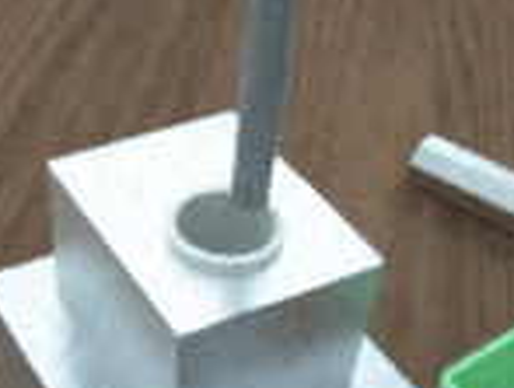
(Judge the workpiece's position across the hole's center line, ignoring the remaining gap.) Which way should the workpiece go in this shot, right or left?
It should go left.

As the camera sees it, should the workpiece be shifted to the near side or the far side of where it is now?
the near side
